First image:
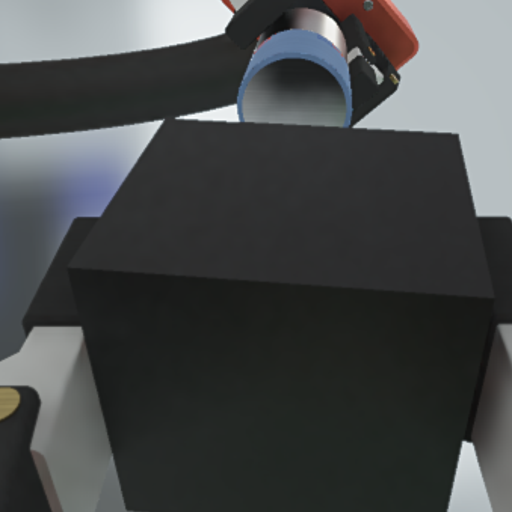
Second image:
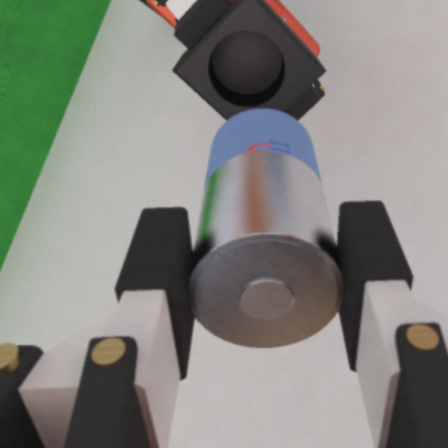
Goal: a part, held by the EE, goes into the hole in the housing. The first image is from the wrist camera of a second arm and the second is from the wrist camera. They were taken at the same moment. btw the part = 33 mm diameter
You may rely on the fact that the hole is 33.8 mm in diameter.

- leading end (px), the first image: (294, 109)
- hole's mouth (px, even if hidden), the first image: (316, 240)
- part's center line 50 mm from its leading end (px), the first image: (300, 61)
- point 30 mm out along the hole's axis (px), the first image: (327, 162)
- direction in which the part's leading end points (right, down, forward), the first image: [-0.03, 0.46, -0.89]
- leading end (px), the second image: (262, 156)
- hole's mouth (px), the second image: (247, 70)
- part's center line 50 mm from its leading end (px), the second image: (265, 261)
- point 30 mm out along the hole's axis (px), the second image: (247, 86)
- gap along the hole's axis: 69 mm
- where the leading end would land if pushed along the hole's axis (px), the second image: (257, 98)
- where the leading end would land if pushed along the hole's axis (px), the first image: (253, 259)

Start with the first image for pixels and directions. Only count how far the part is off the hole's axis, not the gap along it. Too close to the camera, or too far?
Too far.

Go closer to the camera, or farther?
Closer.

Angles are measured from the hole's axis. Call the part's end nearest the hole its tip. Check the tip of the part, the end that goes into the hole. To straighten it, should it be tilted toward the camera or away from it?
Away from it

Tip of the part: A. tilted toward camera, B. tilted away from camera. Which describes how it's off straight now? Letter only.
A

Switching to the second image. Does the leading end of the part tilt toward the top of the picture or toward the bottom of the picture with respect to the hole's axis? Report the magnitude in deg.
up, 6.5°
